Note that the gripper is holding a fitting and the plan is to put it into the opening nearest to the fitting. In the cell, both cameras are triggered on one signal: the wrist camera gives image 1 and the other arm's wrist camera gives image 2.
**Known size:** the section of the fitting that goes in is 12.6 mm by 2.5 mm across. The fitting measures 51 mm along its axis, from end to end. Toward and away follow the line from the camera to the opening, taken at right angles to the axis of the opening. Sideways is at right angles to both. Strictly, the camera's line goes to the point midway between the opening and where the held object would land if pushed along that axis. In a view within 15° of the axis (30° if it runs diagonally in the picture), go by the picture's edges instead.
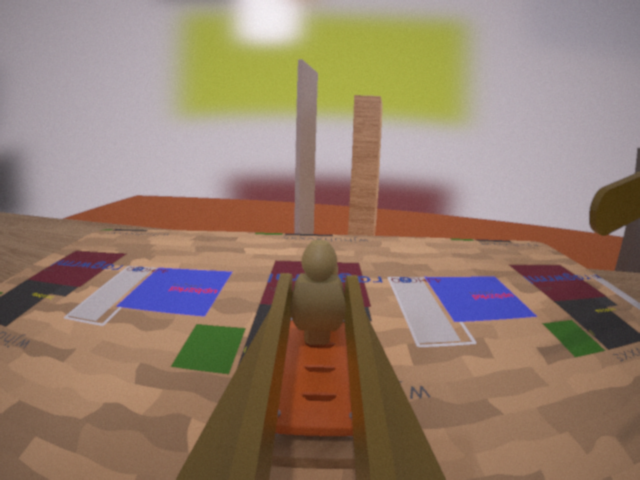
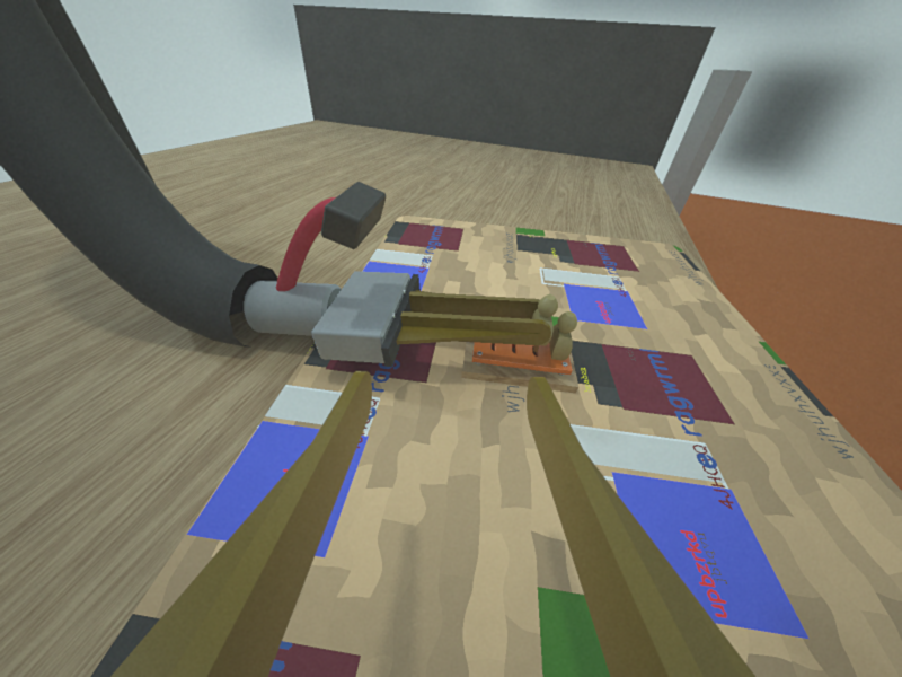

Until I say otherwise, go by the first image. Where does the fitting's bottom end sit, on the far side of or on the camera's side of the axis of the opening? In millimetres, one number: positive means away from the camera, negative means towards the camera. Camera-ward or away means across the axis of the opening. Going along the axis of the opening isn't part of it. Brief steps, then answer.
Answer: The first image: tip at [316, 343], opening at [320, 345]
The second image: tip at [535, 348], opening at [535, 350]
Let g be the gap along the axis, d the offset away from the first image's camera, and s the offset to the right in the first image
s ≈ -1.6 mm
In the first image it looks 1.0 mm out along the axis: 0.81 g + 0.59 d = 1.0
In the second image it looks -0.4 mm across the axis (right is positive): 0.97 d + 0.24 s = -0.4
Solving: g = 1.2 mm, d = 0.0 mm
Answer: 0.0
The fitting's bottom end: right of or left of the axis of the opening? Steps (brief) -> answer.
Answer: Tip at [316, 343], opening at [320, 345]
Gap along the axis ≈ 1.3 mm
Pushed straight in, it lands at [316, 345]
Its miss has a component of 3.3 px left
Scale that way ≈ 2.06 px/mm
Offset = 3.3 / 2.06 = 1.6 mm
Answer: left
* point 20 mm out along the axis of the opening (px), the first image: [321, 310]
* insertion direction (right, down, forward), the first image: [-0.03, 0.95, 0.31]
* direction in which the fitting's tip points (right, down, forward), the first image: [-0.03, 0.95, 0.31]
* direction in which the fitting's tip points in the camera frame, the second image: [-0.06, 0.76, 0.65]
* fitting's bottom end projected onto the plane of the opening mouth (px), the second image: [534, 349]
